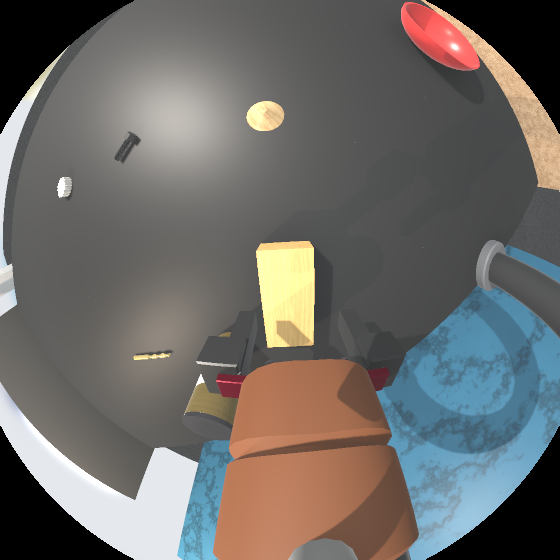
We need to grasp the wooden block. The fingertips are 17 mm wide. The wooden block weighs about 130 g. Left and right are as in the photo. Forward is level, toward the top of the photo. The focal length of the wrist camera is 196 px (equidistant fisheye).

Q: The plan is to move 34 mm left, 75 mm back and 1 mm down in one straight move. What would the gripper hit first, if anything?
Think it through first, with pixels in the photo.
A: Path of the gripper's tip: [298, 318] to [261, 376]
Height above the table: 73 mm to 72 mm
After 58 mm, a finger hits the can at [204, 404].
Answer: The can

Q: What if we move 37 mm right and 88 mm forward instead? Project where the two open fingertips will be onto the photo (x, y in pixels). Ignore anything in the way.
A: [305, 207] and [393, 213]

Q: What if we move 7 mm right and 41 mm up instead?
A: [260, 352] and [361, 348]
